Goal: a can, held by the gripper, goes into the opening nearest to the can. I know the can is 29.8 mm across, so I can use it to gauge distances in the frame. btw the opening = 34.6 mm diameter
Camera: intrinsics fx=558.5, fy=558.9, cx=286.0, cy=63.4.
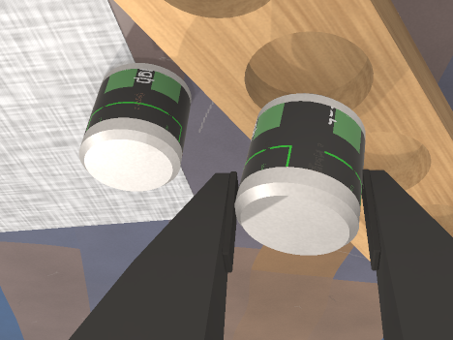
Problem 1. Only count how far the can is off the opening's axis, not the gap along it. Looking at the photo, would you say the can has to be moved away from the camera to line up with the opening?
No
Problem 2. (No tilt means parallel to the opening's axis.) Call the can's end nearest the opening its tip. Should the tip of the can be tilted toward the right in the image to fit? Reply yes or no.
no
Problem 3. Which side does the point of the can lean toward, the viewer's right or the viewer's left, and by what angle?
The viewer's right, 9°
